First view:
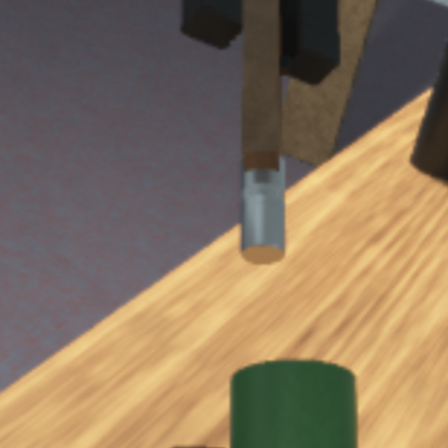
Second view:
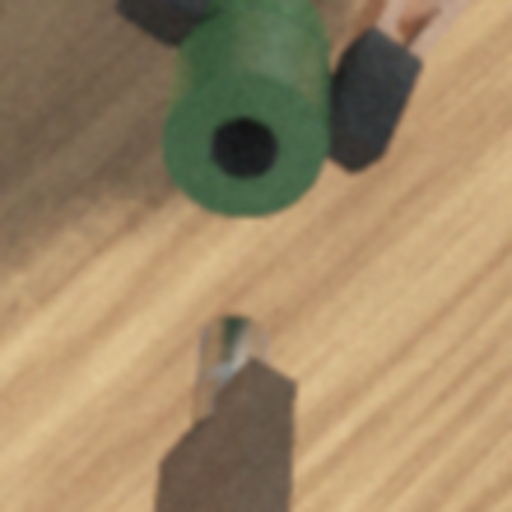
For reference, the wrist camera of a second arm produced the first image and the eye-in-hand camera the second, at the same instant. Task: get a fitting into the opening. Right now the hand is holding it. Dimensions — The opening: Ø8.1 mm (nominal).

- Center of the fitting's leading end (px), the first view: (262, 255)
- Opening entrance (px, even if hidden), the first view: (293, 380)
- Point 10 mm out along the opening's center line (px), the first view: (293, 318)
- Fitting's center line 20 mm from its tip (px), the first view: (263, 144)
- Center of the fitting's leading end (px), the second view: (234, 340)
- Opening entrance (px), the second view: (243, 148)
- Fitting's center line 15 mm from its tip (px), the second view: (225, 432)
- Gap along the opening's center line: 23.8 mm
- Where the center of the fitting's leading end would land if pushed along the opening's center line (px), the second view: (246, 214)
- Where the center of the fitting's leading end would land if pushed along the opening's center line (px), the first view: (262, 396)
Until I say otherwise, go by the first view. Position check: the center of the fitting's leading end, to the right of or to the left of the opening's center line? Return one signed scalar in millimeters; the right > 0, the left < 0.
-4.7
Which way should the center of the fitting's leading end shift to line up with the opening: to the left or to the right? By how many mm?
Right, 4.7 mm
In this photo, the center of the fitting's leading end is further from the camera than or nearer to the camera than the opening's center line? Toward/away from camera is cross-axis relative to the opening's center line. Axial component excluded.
Further
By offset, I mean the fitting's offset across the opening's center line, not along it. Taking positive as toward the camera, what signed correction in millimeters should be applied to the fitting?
+7.3 mm
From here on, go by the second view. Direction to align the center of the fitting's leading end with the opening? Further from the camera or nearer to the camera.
Nearer
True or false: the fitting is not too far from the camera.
False
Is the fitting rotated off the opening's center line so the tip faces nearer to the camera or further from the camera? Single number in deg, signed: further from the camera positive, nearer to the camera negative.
0.0
